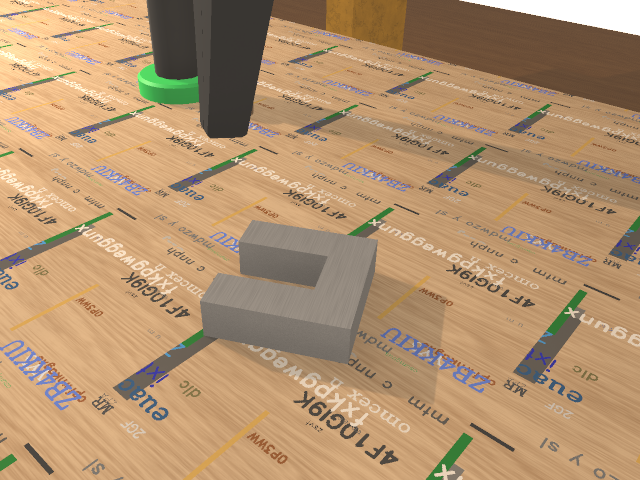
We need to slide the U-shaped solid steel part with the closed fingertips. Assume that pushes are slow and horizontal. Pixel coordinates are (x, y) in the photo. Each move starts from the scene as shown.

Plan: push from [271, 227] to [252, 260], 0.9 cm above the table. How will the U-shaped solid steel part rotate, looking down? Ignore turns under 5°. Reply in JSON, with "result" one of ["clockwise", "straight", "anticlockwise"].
{"result": "anticlockwise"}

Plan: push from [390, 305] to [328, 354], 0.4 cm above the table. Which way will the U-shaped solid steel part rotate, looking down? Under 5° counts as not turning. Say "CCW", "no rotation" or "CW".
CW

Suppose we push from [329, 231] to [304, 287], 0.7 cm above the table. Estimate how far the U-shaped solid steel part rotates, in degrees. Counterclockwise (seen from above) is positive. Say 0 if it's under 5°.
0

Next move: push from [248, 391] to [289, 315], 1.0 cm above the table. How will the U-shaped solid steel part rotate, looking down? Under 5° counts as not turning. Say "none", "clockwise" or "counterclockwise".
none

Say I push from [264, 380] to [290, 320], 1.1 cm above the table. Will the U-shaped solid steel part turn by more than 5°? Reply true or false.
false

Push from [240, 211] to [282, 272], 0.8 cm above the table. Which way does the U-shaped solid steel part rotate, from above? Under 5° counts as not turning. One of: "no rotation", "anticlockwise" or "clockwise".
anticlockwise

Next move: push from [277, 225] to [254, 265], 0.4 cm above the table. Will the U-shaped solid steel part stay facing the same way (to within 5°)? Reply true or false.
false

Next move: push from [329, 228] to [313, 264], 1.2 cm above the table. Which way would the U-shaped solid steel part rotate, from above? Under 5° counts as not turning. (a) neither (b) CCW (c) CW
a

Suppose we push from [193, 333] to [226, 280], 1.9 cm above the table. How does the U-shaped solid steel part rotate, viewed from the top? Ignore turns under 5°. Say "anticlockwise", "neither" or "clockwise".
clockwise

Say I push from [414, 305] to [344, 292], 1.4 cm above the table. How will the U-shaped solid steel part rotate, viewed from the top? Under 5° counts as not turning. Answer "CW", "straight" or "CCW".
straight

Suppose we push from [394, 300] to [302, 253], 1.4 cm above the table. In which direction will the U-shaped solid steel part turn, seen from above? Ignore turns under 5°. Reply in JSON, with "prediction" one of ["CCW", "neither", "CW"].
{"prediction": "CCW"}

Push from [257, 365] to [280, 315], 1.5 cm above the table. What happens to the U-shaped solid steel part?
It slides along with almost no turn.

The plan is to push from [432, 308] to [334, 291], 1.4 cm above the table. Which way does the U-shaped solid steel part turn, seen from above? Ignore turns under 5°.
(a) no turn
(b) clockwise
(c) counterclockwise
a
